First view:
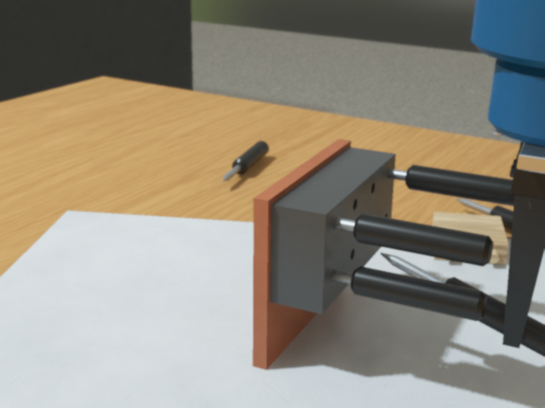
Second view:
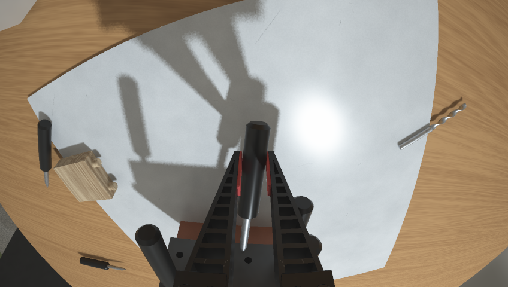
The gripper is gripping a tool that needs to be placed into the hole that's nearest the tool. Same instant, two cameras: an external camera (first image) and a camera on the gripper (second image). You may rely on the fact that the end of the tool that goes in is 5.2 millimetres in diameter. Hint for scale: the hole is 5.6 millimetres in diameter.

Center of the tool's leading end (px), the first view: (380, 253)
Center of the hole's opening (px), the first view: (352, 254)
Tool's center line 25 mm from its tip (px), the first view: (426, 277)
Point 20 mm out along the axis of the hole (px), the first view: (391, 262)
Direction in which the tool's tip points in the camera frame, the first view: [-0.84, -0.45, 0.31]
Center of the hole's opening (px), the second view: (248, 260)
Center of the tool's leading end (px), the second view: (242, 253)
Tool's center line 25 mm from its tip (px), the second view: (245, 226)
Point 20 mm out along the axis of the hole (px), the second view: (249, 247)
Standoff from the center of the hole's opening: 13 mm
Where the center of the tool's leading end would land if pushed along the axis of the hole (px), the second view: (241, 261)
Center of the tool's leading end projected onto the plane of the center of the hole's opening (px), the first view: (356, 248)
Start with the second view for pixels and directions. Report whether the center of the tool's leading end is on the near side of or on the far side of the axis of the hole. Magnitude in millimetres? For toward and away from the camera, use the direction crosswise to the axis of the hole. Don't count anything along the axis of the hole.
2 mm to the near side
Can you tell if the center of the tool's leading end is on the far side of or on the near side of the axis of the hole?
Near side
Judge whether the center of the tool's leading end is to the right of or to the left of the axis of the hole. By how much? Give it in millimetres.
5 mm left
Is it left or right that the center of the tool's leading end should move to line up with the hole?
Right
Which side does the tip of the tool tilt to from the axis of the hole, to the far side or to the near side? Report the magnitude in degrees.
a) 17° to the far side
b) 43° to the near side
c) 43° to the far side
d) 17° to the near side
d
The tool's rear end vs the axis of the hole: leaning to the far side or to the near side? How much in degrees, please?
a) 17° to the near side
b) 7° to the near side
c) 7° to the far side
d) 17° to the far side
d
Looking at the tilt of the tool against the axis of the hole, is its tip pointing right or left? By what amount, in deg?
2° left
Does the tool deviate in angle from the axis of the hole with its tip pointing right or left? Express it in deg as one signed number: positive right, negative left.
-2
